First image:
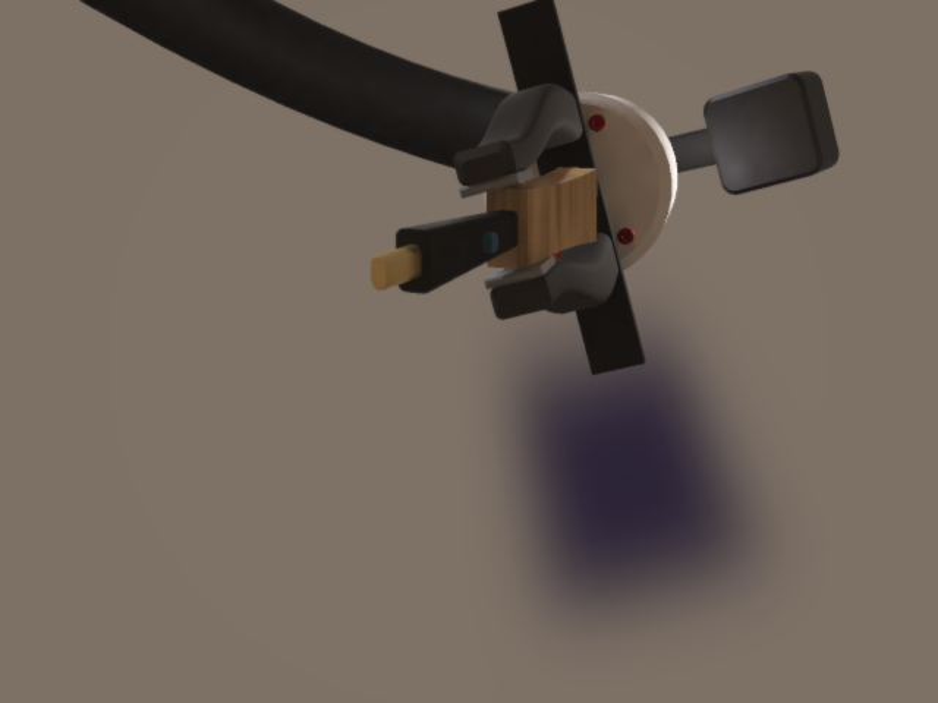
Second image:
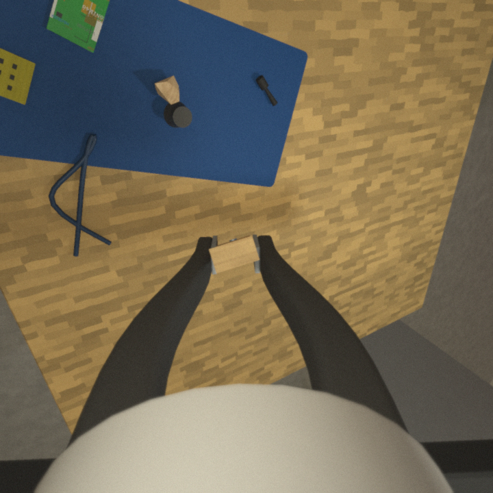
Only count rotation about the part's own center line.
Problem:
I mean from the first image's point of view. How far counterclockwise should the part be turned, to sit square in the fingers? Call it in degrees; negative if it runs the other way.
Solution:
+15.9
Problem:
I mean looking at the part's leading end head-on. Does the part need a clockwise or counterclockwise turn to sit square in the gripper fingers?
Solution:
counterclockwise
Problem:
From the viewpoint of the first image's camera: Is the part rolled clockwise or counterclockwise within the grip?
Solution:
clockwise
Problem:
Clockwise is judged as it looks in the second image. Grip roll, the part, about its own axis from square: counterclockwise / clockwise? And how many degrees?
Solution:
15.9° counterclockwise
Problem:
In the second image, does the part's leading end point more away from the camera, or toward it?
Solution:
away
